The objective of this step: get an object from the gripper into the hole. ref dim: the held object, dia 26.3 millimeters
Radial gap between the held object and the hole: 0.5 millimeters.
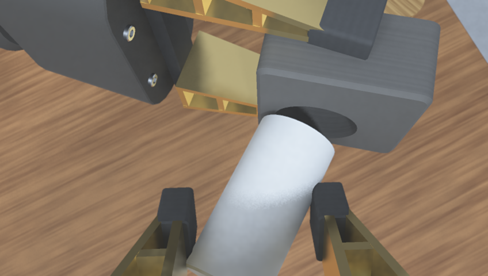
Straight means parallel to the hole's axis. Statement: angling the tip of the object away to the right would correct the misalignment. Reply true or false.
false
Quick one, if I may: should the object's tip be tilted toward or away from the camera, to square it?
Toward
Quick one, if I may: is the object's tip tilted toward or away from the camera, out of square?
Away
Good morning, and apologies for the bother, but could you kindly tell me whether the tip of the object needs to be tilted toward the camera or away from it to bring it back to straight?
Toward
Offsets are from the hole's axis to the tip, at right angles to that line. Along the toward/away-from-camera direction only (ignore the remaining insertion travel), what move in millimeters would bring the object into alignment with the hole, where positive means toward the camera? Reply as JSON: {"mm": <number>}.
{"mm": 1.6}
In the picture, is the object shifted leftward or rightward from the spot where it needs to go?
It's shifted leftward.
